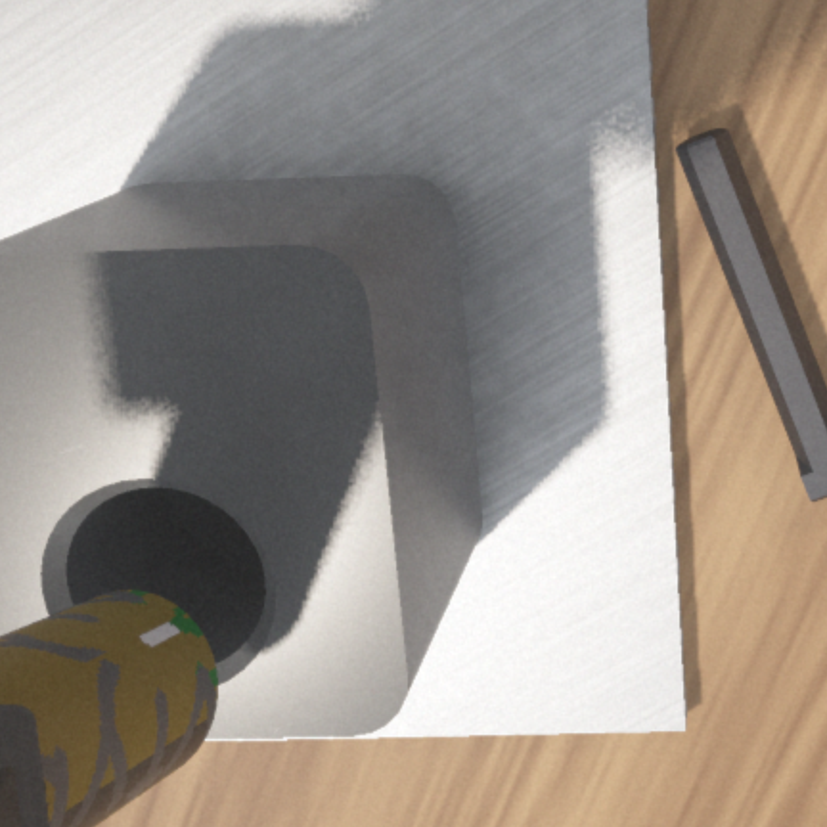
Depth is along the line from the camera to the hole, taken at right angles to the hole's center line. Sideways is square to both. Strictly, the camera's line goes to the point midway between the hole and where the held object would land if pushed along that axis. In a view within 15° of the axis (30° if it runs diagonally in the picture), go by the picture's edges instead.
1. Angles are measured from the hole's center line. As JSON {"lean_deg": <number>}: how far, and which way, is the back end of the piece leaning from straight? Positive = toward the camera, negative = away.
{"lean_deg": 7}
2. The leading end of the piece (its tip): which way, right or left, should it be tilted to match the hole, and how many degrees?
Left, 15°
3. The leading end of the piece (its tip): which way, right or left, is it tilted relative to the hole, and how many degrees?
Right, 15°
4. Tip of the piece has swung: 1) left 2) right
2
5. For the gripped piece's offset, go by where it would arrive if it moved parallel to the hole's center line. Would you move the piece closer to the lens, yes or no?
Yes
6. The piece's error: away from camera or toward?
Away from the camera.
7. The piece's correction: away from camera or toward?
Toward the camera.
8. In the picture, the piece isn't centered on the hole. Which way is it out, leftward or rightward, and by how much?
Rightward, 4.2 mm
